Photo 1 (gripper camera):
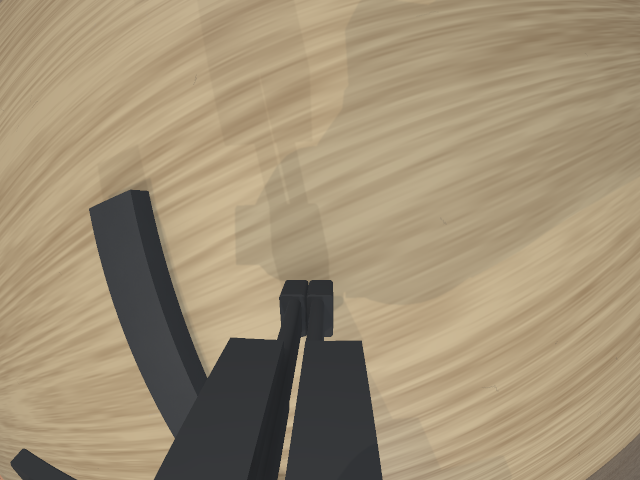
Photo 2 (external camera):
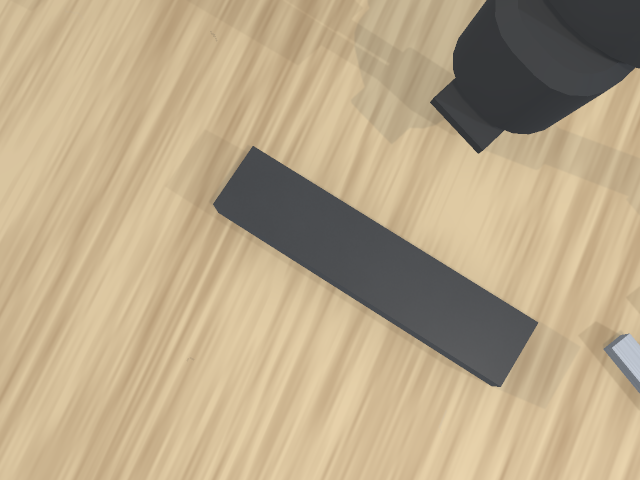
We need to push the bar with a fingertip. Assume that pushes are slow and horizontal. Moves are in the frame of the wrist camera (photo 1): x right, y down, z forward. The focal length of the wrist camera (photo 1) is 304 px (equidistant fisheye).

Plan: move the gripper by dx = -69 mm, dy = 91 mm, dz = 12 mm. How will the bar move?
It slides, and turns clockwise by about 20° (seen from above).
